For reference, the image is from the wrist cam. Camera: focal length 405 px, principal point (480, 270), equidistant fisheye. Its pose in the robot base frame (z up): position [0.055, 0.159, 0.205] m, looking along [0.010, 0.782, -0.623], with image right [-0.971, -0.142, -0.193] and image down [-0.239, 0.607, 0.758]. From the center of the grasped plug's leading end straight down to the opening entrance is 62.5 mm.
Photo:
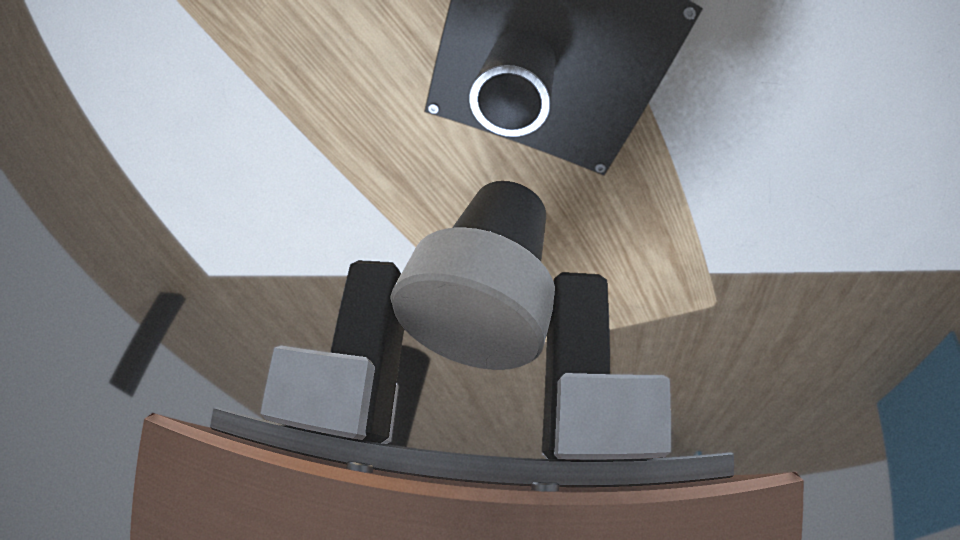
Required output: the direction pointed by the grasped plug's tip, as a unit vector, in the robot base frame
[-0.10, -0.01, -0.99]

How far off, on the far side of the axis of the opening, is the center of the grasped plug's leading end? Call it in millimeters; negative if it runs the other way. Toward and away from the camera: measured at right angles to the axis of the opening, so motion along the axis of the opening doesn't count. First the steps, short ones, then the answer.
Tip at (509, 210), opening at (509, 102)
Gap along the axis ≈ 62.5 mm
Pushed straight in, it lands at (531, 110)
Its miss has a component of 1.9 px further from the camera
Scale that way ≈ 2.15 px/mm
Offset = 1.9 / 2.15 = 0.9 mm
=> 0.9

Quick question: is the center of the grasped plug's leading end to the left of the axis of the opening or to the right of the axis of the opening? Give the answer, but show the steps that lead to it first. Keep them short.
Tip at (509, 210), opening at (509, 102)
Gap along the axis ≈ 62.5 mm
Pushed straight in, it lands at (531, 110)
Its miss has a component of 23.0 px to the right
Scale that way ≈ 2.49 px/mm
Offset = 23.0 / 2.49 = 9.2 mm
=> right

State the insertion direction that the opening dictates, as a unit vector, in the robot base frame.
[0.00, 0.00, -1.00]

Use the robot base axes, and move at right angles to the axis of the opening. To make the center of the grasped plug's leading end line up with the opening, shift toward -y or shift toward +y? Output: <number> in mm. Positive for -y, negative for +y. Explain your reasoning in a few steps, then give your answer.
Move to the right ≈ -9.2 mm, along [-1.00, 0.02, 0.00]
Move further from the camera ≈ -0.9 mm, along [0.02, 1.00, 0.00]
y: -9.2 × 0.02 + -0.9 × 1.0 = -1.1 mm
=> 1.1

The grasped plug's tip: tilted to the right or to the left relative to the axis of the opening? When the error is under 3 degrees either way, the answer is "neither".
right

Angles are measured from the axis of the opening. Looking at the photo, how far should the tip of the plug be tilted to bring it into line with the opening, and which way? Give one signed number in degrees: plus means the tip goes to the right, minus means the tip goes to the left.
-6°

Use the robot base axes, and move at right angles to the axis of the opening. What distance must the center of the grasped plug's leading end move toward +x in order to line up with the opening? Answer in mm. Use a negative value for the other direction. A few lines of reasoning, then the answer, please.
Move to the right ≈ -9.2 mm, along [-1.00, 0.02, 0.00]
Move further from the camera ≈ -0.9 mm, along [0.02, 1.00, 0.00]
x: -9.2 × -1.0 + -0.9 × 0.02 = 9.2 mm
=> 9.2

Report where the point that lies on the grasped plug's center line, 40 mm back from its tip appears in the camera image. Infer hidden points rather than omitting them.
(465, 326)

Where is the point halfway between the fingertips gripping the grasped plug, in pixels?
(477, 279)

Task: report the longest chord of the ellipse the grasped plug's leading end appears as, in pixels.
74 px

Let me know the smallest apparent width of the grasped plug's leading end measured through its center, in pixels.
54 px

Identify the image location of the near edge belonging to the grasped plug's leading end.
(518, 183)

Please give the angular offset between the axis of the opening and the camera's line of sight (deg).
28 degrees

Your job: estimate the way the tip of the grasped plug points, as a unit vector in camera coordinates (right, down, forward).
[0.29, -0.73, 0.61]

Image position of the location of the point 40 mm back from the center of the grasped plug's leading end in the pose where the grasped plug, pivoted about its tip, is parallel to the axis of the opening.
(483, 330)
